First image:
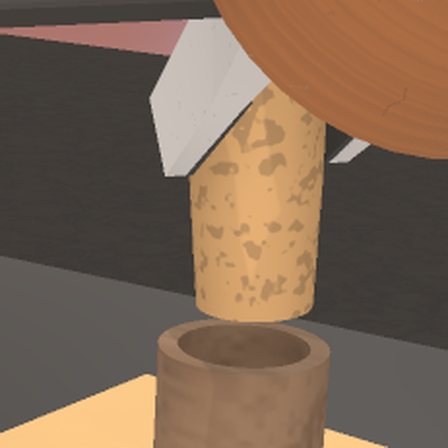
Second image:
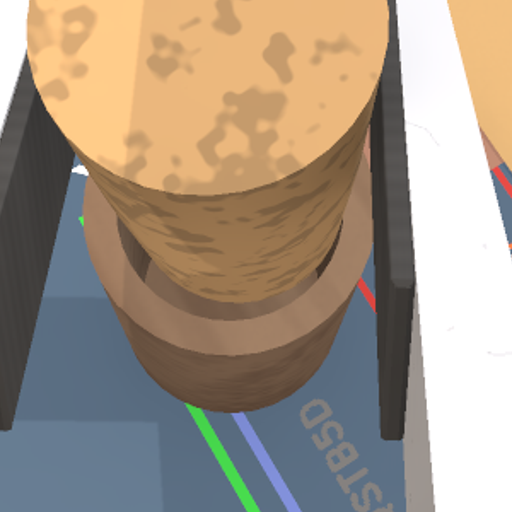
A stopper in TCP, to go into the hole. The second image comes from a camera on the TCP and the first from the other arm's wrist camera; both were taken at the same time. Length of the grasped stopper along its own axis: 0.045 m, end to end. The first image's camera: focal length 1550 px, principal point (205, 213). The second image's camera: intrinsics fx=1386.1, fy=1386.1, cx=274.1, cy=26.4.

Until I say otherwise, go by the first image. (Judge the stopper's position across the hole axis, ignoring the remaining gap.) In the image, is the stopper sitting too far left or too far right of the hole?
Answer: Right
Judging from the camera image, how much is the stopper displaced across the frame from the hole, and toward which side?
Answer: 1.3 mm toward the right
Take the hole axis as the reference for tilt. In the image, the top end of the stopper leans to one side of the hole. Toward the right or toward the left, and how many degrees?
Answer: Toward the left, 3°
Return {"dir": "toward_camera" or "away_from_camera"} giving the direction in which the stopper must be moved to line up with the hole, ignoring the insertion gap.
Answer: {"dir": "away_from_camera"}
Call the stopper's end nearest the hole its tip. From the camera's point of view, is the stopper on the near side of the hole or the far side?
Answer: The near side.
